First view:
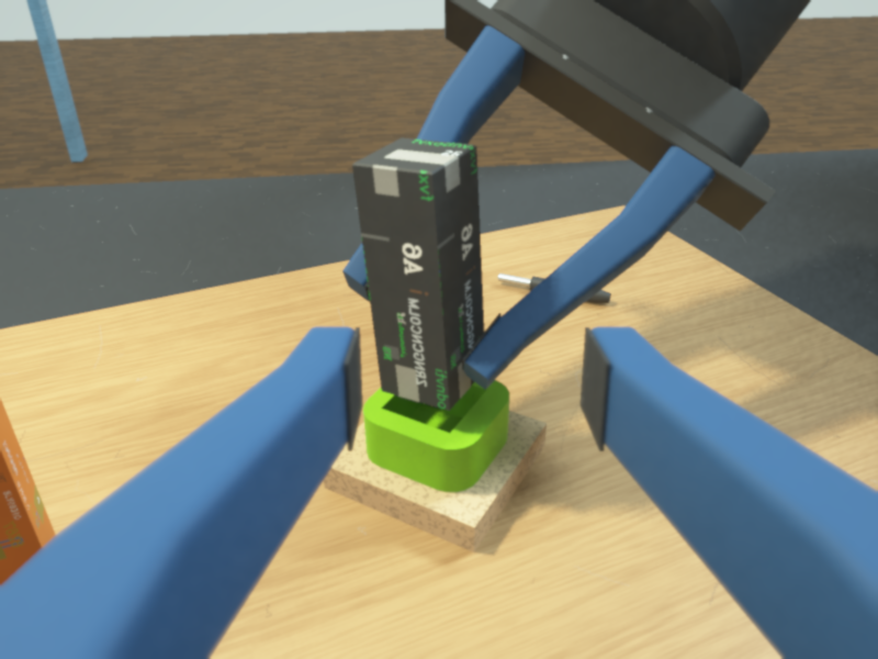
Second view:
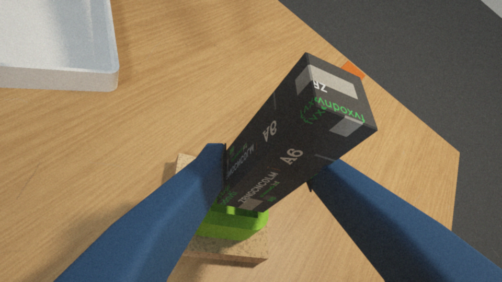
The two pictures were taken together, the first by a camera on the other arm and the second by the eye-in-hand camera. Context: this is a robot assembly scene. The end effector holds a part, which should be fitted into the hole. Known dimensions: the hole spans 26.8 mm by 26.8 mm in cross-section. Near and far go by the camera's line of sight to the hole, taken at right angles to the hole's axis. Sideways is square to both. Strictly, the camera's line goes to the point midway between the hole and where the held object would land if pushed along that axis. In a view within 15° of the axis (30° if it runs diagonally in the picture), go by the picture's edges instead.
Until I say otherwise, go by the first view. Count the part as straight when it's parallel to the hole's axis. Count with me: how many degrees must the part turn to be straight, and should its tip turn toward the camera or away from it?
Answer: 1.9 degrees, away from the camera.
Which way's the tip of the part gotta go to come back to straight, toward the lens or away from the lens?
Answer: Away
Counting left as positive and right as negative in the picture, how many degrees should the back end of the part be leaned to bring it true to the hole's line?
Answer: -3.5°
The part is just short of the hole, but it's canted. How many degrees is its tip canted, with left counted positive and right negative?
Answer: -3.5°
